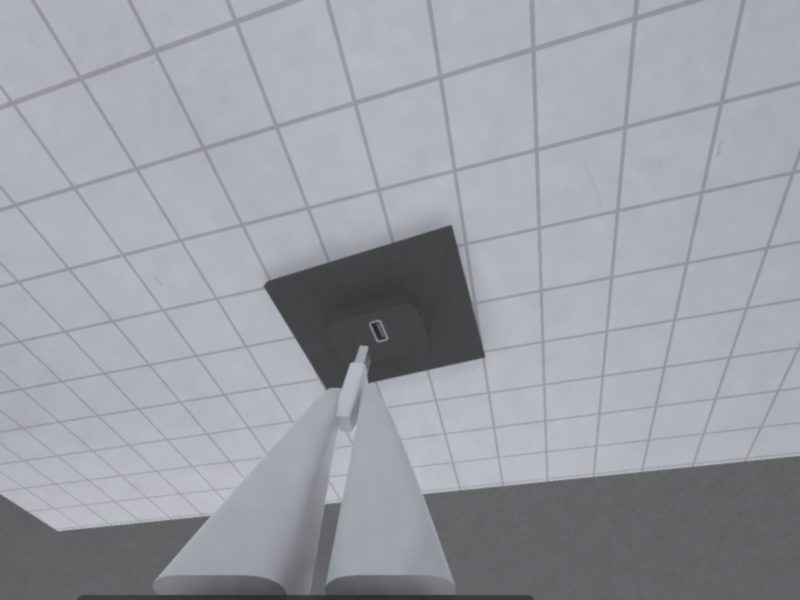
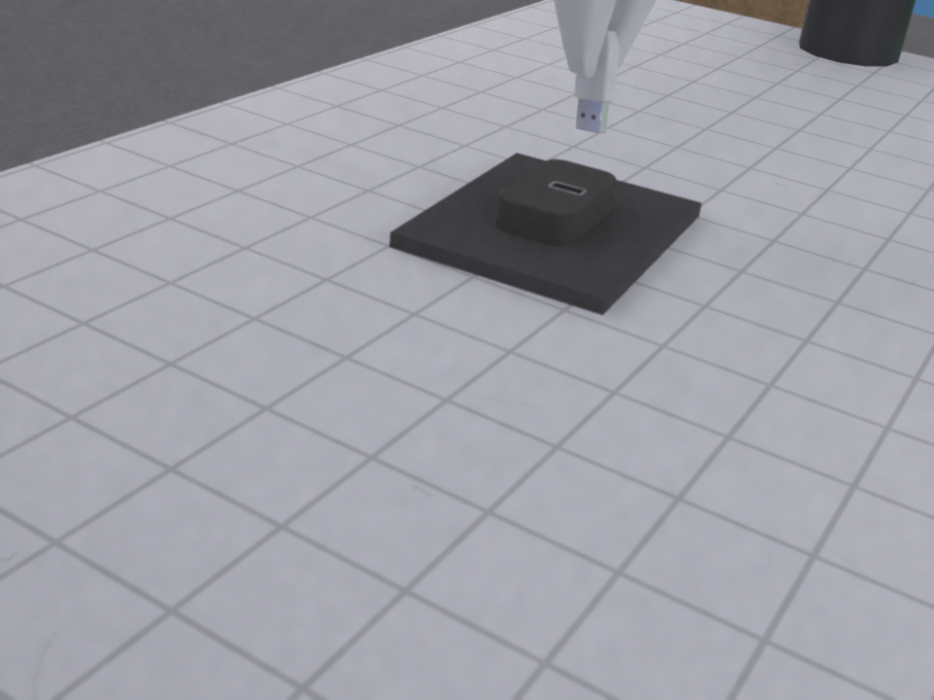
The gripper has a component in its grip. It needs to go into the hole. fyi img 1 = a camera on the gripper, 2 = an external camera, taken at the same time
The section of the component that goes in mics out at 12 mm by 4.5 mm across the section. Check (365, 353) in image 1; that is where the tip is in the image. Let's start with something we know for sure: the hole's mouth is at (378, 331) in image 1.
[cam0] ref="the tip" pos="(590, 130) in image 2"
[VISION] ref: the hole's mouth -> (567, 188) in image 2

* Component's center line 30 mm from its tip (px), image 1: (349, 407)
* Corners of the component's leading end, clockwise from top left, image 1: (359, 345), (368, 346), (370, 362), (362, 361)
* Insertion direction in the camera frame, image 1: [0.03, -0.50, 0.86]
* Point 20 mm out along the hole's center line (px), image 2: (574, 140)
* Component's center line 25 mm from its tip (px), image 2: (597, 64)
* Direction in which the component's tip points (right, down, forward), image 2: [-0.06, 0.94, 0.34]
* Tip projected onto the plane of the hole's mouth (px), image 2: (581, 189)
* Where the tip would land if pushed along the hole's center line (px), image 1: (371, 325)

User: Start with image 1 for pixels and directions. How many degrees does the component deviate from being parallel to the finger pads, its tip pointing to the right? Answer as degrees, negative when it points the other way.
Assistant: 8.1

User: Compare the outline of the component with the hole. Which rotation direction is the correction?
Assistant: Counterclockwise

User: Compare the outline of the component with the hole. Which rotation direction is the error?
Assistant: Clockwise

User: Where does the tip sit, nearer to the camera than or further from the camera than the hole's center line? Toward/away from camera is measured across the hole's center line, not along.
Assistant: Nearer

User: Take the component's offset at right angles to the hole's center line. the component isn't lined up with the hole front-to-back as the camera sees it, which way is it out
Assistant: forward, toward the camera

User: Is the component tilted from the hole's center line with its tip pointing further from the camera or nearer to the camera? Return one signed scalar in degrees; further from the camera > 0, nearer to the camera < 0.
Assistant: -9.5

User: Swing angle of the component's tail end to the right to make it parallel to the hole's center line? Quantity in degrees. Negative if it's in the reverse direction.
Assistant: 4.4
